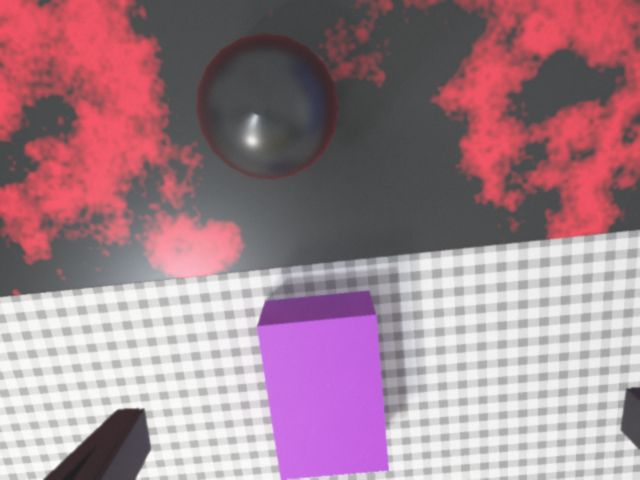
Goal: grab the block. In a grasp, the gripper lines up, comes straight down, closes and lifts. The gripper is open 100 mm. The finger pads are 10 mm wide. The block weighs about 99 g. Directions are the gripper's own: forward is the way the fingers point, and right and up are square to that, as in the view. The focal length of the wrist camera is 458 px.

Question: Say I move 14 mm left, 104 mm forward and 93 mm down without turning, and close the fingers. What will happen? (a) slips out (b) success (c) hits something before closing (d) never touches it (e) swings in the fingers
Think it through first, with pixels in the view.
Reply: Open fingertips: (226, 453) and (433, 444)
Their height above the table: 16 mm
Way in: clear.
The fingers overlap it by 12 mm from their tips.
Width at the pads: 50 mm
Once gripped, the pads press on it head-on.
Weight: about 99 g
Center of mass: (325, 383), 36 mm horizontally from the middle of where it's gripped
The pads can hold that.
Answer: b

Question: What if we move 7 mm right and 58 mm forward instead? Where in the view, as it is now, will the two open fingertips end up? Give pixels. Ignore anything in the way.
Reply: (232, 314) and (533, 300)

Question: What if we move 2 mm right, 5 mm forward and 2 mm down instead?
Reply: (165, 421) and (614, 402)
